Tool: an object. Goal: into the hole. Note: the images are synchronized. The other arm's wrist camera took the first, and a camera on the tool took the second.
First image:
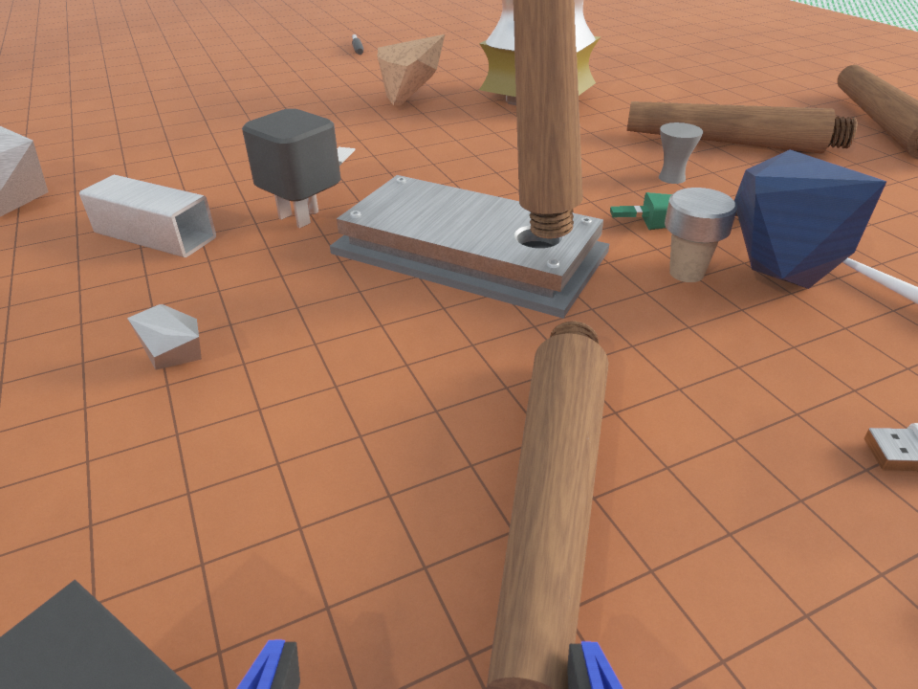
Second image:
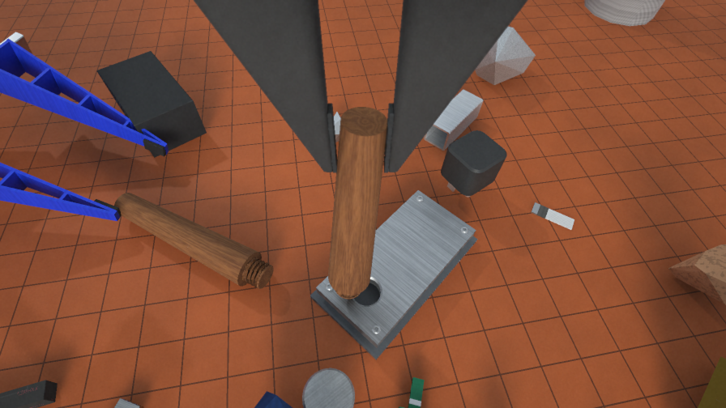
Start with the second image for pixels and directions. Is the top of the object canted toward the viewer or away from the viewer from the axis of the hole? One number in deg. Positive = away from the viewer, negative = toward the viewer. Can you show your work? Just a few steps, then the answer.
Tip at [348, 286]
50 mm back along its center line: [353, 233]
If it were straight, that would be at [348, 242]
The difference has a component of 9.6 px away from the viewer
At about 1.95 px/mm, that's 9.6 / 1.95 = 4.9 mm
Its top leans asin(4.9 / 50) = 6° that way, so its tip points toward the viewer
So: +6
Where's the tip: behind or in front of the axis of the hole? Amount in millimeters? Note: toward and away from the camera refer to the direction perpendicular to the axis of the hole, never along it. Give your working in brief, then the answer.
The second image: tip at [348, 286], hole at [366, 291]
The first image: tip at [551, 228], hole at [538, 236]
Let g be the gap along the axis, d the offset away from the second image's camera, and s the offset to the right in the second image
s ≈ -10.3 mm
In the second image it looks 1.3 mm out along the axis: 0.37 g + 0.93 d + 0.06 s = 1.3
In the first image it looks 2.9 mm out along the axis: 0.88 g - 0.16 d + 0.46 s = 2.9
Solving: g = 8.4 mm, d = -1.3 mm
So: in front, 1.3 mm
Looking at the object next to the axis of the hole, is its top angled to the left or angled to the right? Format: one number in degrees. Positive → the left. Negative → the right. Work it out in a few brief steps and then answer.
Tip at [348, 286]
50 mm back along its center line: [353, 233]
If it were straight, that would be at [348, 242]
The difference has a component of 4.4 px to the right
At about 2.23 px/mm, that's 4.4 / 2.23 = 2.0 mm
Its top leans asin(2.0 / 50) = 2° that way, so its tip points to the left
So: -2
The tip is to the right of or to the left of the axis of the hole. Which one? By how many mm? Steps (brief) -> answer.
Tip at [348, 286], hole at [366, 291]
Gap along the axis ≈ 8.5 mm
Pushed straight in, it lands at [348, 292]
Its miss has a component of 18.1 px to the left
Scale that way ≈ 1.75 px/mm
Offset = 18.1 / 1.75 = 10.3 mm
So: left, 10.3 mm
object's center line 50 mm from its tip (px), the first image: [546, 89]
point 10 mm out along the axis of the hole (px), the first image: [539, 212]
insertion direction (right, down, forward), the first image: [0.01, 0.79, 0.62]
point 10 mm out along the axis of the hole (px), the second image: [367, 284]
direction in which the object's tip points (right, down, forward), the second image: [-0.07, 0.65, 0.76]
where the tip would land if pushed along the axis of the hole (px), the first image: [550, 249]
